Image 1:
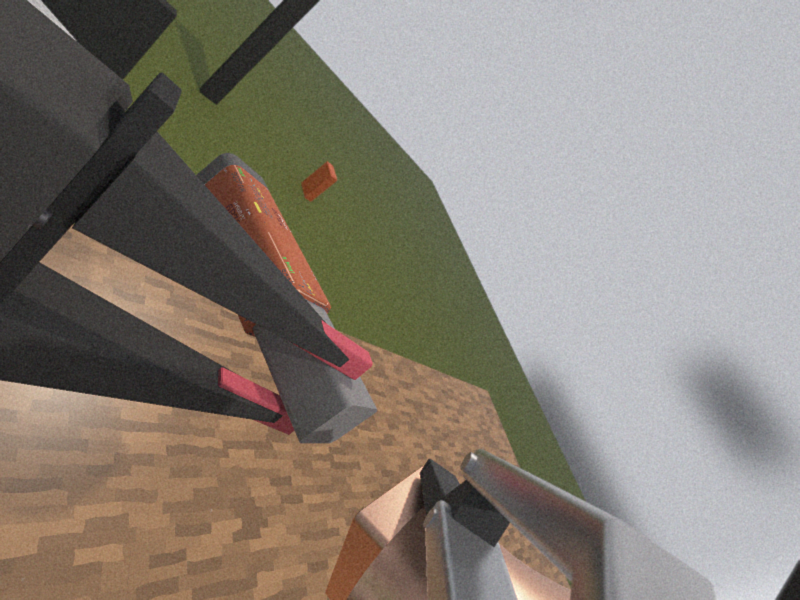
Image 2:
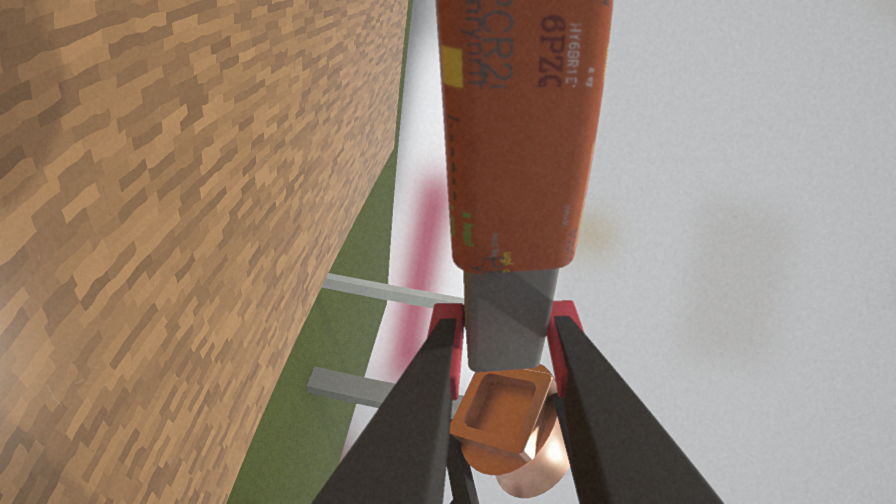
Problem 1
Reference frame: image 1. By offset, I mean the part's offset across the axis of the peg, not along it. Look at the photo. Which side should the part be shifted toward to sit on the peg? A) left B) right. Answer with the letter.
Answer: B
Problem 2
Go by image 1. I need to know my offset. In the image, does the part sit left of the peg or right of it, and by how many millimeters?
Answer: Left of it, 2.9 mm
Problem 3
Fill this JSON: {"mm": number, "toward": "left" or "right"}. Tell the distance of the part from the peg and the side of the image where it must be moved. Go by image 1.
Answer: {"mm": 2.9, "toward": "right"}
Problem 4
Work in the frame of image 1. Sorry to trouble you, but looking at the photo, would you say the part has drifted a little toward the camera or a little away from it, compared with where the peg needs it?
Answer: toward
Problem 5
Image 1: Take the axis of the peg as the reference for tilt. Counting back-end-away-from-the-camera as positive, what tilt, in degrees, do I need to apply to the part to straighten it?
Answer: 12 degrees
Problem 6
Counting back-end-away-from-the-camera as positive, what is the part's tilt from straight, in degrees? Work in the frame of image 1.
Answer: -12 degrees
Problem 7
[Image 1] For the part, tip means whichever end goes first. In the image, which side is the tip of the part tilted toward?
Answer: Left
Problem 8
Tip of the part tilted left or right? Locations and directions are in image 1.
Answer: Left
